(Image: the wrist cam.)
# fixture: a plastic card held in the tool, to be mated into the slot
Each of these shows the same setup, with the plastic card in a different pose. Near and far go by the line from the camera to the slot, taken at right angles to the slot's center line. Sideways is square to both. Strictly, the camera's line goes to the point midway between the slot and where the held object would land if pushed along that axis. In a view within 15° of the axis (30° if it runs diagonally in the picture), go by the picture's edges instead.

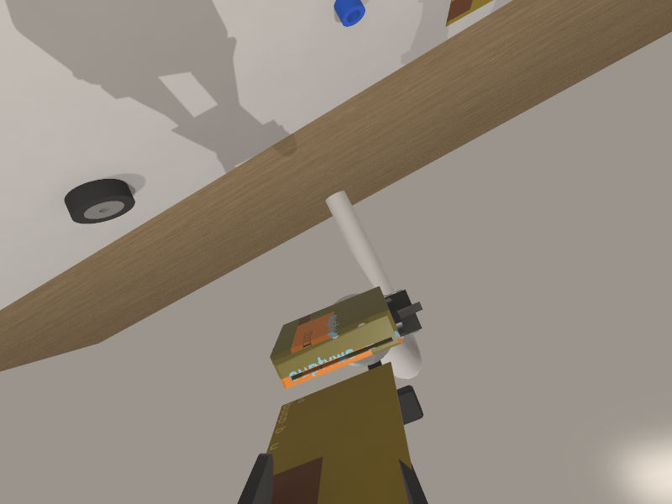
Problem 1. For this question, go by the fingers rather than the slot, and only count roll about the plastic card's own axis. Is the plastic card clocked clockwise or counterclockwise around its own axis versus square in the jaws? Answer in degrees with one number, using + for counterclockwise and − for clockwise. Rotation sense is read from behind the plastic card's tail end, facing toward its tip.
25

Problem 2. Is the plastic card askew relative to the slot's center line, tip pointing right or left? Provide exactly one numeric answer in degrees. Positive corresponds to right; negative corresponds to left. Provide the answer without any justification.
2

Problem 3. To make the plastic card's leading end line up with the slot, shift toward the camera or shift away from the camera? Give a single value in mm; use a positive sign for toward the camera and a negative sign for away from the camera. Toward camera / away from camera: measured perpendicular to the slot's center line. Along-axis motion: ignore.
3.3

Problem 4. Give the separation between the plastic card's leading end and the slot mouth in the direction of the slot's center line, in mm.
20.1

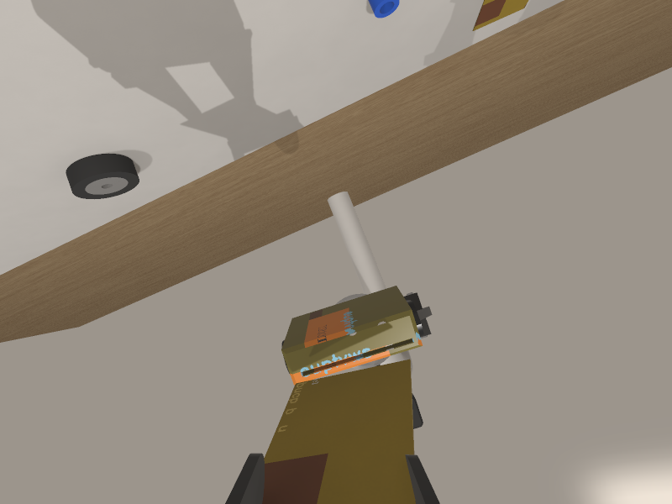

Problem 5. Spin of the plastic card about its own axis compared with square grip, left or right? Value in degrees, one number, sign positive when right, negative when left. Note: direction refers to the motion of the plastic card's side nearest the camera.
-20

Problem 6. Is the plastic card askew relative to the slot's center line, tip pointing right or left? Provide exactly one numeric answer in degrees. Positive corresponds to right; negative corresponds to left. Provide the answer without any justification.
10

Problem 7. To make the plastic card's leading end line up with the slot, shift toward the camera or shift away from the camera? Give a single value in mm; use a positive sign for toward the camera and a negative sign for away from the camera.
1.7

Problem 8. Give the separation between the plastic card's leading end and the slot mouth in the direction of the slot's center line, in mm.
11.1

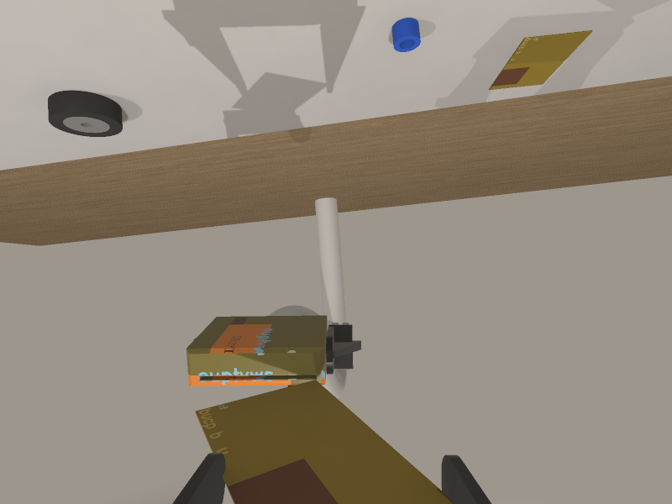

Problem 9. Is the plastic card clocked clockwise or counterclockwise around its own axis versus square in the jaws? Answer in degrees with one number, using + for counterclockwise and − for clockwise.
0

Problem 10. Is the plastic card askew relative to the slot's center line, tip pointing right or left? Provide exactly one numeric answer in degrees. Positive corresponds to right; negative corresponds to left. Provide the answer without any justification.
-28

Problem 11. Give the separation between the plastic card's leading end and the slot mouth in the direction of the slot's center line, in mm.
14.2

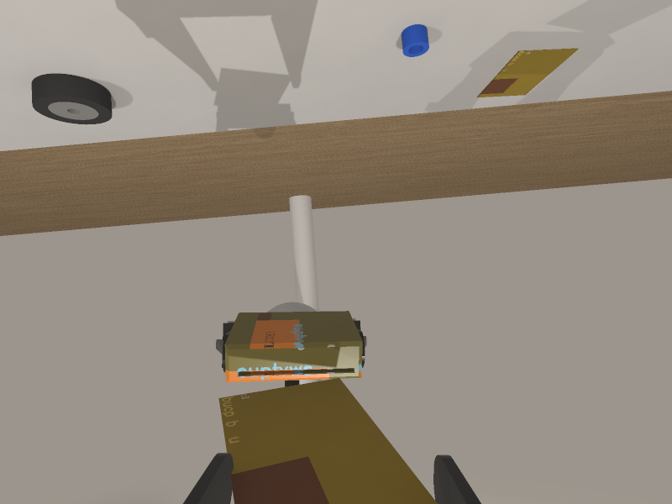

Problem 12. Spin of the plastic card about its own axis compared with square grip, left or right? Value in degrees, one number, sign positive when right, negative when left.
0

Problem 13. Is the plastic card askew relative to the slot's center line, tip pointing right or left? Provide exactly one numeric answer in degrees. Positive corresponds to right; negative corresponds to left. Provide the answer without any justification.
-14

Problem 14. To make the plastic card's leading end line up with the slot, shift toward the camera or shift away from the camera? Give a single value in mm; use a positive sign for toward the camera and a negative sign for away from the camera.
1.6

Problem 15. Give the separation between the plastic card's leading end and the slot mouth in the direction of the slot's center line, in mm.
11.9

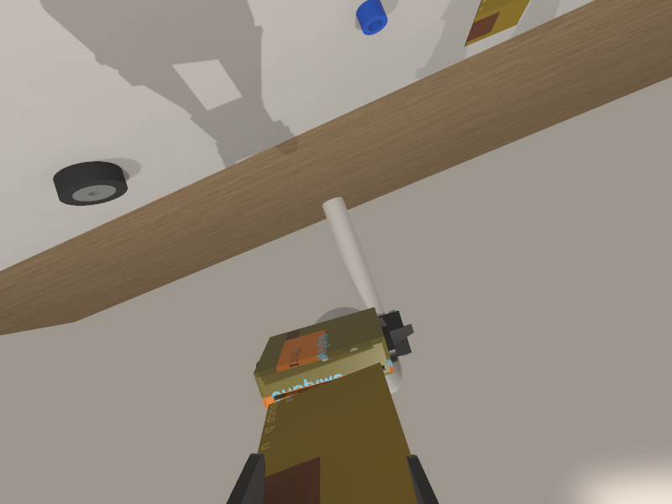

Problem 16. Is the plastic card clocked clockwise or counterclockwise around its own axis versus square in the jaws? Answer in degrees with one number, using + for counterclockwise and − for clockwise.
22

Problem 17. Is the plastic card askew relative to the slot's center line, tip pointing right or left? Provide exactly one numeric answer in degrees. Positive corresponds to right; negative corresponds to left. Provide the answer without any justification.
-2

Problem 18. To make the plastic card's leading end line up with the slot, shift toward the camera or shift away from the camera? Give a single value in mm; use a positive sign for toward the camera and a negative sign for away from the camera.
-3.6

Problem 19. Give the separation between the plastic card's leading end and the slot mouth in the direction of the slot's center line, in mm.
8.3

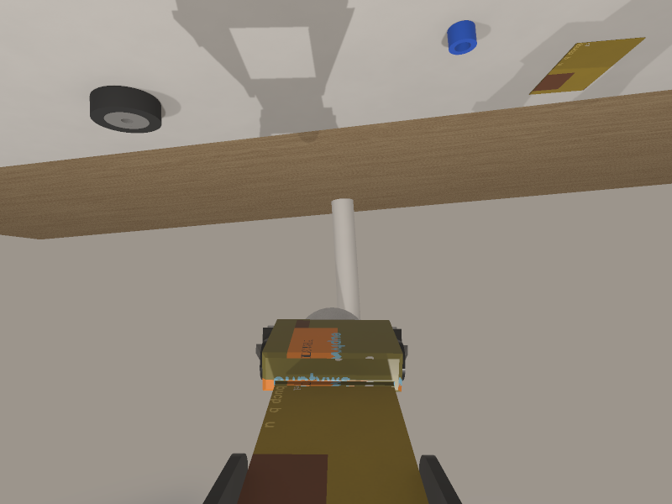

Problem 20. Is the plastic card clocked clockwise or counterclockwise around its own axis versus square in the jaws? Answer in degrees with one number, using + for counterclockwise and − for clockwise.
0

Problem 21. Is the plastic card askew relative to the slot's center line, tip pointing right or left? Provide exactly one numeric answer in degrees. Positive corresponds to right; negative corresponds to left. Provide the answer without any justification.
0

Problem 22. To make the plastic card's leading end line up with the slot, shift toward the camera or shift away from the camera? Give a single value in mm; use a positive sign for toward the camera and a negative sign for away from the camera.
0.0

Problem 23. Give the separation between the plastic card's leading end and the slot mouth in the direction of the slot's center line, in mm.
3.1

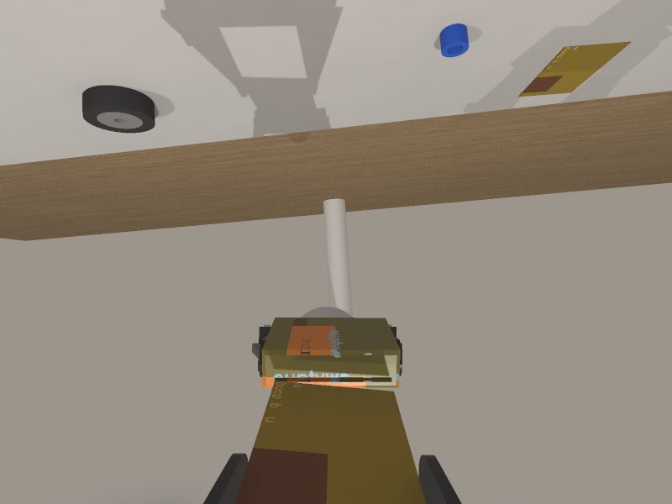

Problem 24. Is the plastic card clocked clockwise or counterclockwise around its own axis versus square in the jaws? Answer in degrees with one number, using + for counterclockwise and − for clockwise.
-5

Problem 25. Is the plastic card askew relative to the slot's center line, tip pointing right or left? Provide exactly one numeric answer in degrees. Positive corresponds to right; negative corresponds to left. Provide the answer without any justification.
1

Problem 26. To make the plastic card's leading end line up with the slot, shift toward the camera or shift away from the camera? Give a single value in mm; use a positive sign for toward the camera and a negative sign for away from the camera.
0.2

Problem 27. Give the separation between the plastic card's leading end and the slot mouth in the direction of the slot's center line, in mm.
6.4

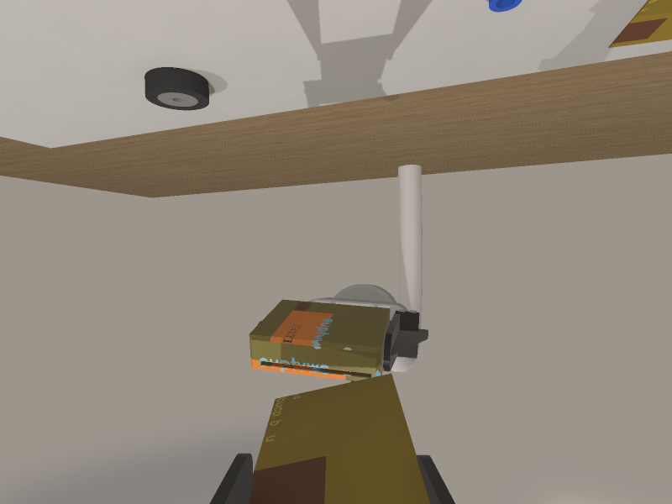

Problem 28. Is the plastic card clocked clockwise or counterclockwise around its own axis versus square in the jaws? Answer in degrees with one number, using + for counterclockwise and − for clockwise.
14

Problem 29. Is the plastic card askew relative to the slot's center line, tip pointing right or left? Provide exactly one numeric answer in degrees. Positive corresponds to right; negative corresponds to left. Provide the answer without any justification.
-9

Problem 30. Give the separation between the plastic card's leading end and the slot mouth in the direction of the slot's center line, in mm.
8.7
